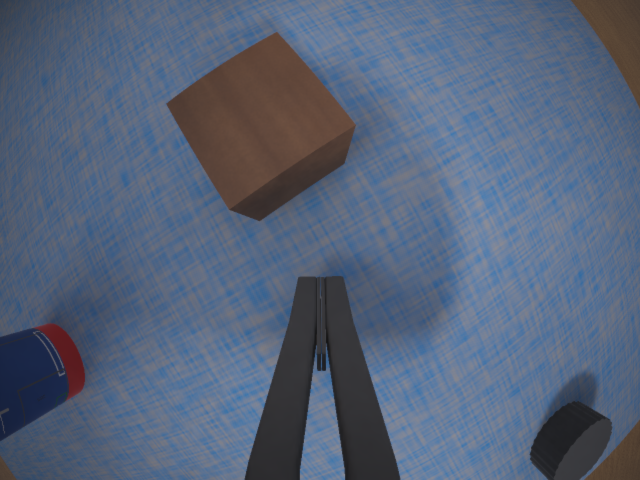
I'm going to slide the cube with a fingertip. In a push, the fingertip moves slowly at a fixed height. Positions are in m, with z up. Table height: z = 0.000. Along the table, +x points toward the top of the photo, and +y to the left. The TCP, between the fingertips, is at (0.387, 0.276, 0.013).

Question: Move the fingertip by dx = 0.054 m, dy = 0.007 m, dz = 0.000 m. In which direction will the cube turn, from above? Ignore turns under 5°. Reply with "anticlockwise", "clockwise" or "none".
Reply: anticlockwise

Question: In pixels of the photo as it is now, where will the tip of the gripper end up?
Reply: (302, 147)

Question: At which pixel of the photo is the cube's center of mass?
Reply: (265, 134)

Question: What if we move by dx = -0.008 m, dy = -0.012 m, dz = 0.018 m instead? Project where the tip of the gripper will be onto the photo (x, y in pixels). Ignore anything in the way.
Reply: (358, 318)

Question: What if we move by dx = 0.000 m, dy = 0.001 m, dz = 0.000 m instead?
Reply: (317, 287)

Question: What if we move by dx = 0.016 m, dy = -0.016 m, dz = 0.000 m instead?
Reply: (364, 245)
